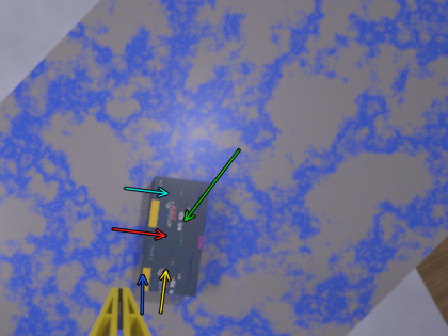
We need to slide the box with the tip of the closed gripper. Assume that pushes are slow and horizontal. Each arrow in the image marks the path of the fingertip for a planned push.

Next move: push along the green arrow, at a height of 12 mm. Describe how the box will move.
It slides, and turns counterclockwise by about 15° (seen from above).
